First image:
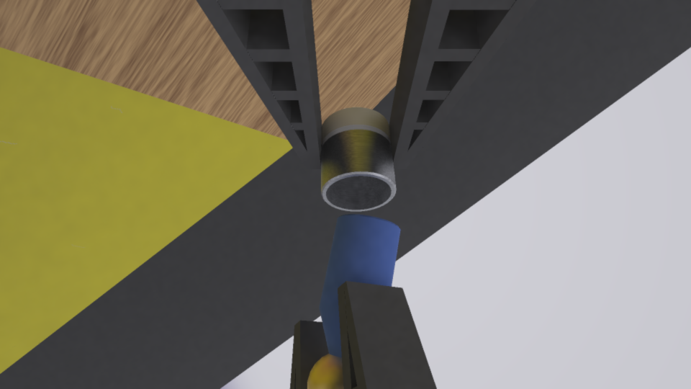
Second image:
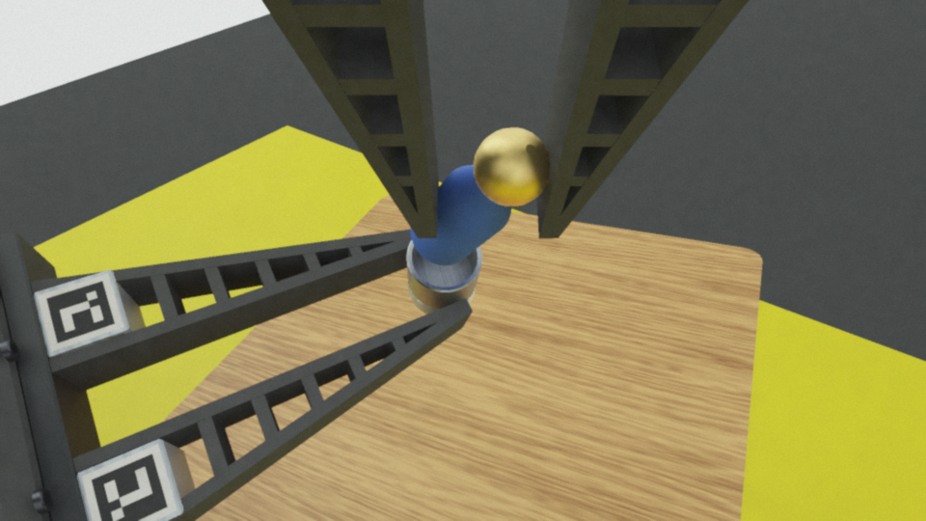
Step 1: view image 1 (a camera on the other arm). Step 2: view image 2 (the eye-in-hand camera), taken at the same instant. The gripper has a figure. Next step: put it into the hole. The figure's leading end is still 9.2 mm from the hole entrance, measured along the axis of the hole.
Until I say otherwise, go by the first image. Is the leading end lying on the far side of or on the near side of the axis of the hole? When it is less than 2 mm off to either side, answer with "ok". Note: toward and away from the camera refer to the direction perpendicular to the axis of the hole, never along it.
ok
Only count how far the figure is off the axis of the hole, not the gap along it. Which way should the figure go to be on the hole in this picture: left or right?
left
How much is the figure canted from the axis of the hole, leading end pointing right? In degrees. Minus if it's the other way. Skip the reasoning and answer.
14
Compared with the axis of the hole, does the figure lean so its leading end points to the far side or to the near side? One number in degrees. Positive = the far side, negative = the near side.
-13
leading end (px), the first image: (368, 223)
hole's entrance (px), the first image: (358, 194)
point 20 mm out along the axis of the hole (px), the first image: (362, 262)
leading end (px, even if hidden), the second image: (441, 234)
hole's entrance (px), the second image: (444, 256)
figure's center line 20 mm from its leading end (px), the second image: (471, 205)
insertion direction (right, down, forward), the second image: [-0.08, 0.40, 0.91]
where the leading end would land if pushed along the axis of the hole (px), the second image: (439, 249)
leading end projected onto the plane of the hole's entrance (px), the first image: (366, 193)
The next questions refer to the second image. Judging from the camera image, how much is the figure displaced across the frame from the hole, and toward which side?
1.5 mm toward the left
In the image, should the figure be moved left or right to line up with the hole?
Right
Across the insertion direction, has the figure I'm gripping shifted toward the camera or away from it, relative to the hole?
It has shifted away from the camera.
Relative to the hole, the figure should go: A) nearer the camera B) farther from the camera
A
